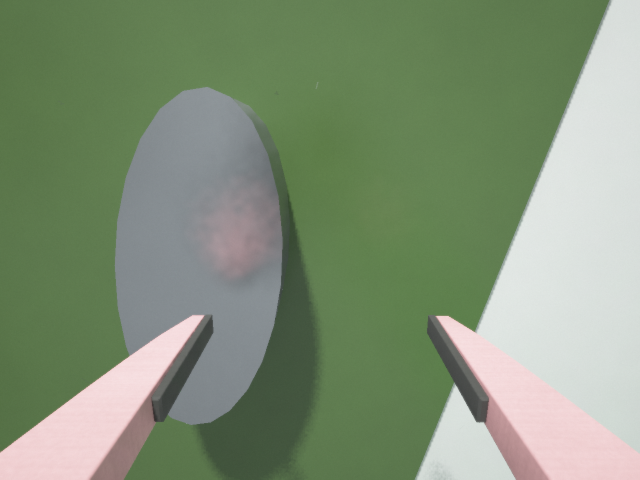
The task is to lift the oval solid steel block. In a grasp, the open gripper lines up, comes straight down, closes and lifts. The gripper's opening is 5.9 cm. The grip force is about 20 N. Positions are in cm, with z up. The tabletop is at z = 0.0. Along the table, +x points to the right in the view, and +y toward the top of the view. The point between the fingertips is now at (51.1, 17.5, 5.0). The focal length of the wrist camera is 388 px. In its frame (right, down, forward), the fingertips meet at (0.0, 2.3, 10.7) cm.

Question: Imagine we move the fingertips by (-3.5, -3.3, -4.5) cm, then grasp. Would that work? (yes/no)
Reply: no

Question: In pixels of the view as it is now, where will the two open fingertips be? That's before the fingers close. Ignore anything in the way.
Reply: (163, 346) and (307, 346)

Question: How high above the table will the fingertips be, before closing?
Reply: 0.4 cm

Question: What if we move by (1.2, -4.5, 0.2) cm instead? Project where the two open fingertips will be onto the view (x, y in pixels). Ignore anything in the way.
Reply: (261, 463) and (458, 463)

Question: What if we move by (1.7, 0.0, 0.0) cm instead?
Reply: (273, 323) and (487, 323)
